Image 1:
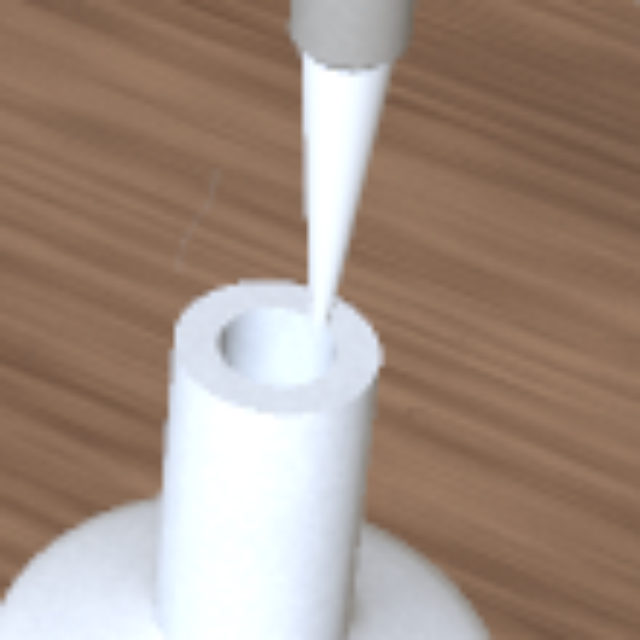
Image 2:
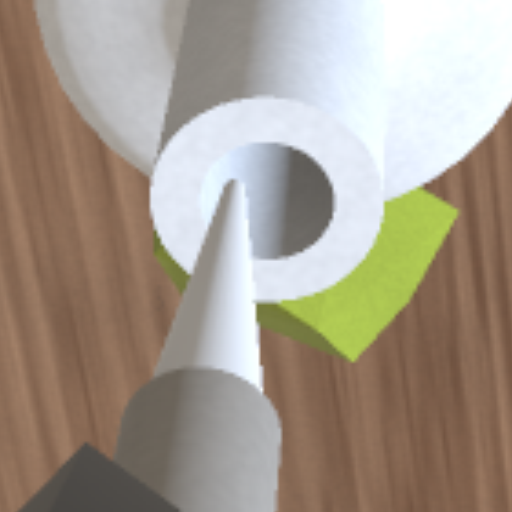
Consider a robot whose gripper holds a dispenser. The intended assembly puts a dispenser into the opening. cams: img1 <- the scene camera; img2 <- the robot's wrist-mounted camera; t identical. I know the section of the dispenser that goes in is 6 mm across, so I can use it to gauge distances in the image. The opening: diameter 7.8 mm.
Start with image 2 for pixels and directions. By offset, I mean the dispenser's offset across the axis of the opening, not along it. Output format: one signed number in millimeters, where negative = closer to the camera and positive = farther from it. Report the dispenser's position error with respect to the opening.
-1.8
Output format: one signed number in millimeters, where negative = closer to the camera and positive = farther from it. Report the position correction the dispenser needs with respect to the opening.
1.8
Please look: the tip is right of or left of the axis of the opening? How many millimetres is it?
left, 2.0 mm
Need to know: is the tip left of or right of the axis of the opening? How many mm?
left, 2.0 mm
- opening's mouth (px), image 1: (277, 346)
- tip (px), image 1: (319, 323)
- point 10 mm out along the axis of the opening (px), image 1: (288, 229)
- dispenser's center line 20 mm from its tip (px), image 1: (344, 82)
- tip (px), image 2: (234, 188)
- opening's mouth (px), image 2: (267, 201)
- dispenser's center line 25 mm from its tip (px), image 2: (198, 447)
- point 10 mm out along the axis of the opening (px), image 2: (257, 292)
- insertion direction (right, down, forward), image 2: [-0.04, -0.42, 0.90]
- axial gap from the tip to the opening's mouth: 2.1 mm
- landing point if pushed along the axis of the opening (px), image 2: (236, 171)
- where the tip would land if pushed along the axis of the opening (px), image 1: (317, 347)
